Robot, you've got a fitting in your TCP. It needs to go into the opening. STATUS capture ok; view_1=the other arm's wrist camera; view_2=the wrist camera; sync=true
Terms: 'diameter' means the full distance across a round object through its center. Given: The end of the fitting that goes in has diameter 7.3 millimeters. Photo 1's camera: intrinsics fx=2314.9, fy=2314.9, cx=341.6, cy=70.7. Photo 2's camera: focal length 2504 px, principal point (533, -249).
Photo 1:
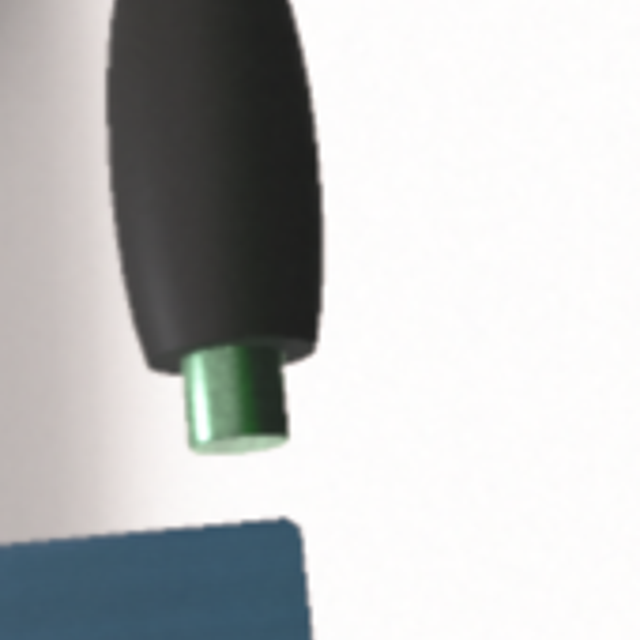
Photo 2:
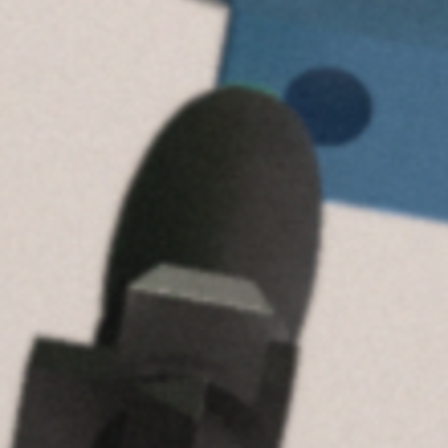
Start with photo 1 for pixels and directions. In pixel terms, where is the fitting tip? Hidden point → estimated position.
(239, 446)
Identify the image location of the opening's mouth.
(152, 549)
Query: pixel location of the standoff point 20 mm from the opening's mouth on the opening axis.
(129, 270)
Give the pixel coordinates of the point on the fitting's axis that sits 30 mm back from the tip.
(204, 41)
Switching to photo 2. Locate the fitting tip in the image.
(244, 119)
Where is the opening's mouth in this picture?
(327, 107)
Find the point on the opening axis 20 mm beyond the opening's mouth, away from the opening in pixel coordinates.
(308, 235)
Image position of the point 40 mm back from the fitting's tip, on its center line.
(183, 394)
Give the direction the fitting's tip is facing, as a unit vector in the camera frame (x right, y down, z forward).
[-0.01, -0.32, 0.95]
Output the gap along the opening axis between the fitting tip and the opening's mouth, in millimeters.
6.3 mm
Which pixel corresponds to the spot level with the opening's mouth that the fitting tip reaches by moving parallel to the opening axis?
(252, 81)
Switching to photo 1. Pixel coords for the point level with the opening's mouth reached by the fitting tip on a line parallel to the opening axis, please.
(248, 536)
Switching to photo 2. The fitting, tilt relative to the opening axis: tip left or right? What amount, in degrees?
0 deg
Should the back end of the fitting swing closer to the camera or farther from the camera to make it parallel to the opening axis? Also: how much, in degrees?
Farther, 2 deg
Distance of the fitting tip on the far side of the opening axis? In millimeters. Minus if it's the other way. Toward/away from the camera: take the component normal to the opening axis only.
-1.3
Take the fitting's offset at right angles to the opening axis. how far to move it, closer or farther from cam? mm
farther, 1.3 mm
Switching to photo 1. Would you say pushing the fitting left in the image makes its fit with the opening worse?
No
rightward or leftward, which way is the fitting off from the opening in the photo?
rightward
